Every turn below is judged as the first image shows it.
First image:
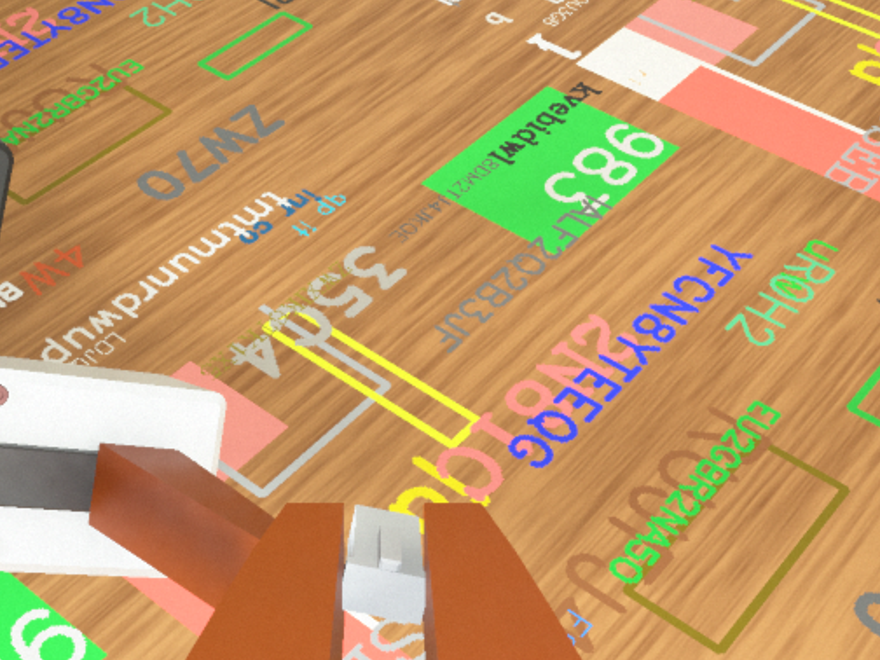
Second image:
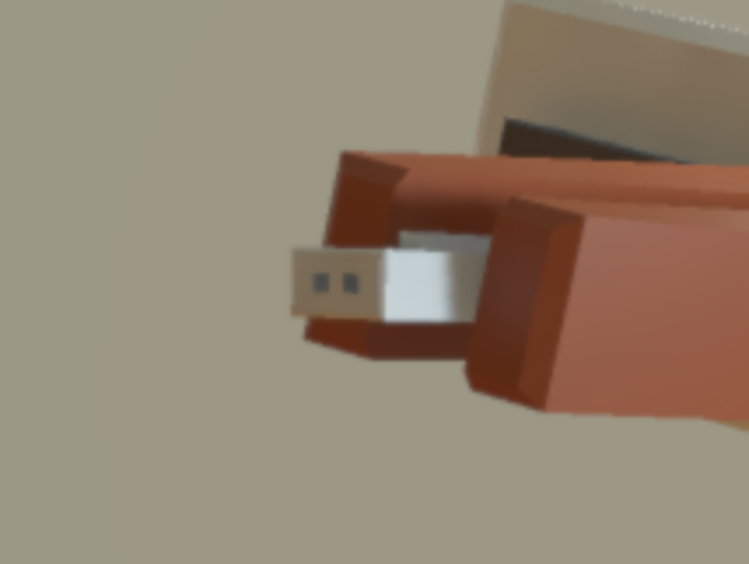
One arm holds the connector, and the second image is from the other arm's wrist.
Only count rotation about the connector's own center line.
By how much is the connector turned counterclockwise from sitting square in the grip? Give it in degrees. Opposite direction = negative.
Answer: -12
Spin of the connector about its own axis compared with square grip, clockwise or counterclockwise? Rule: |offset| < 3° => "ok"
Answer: Clockwise
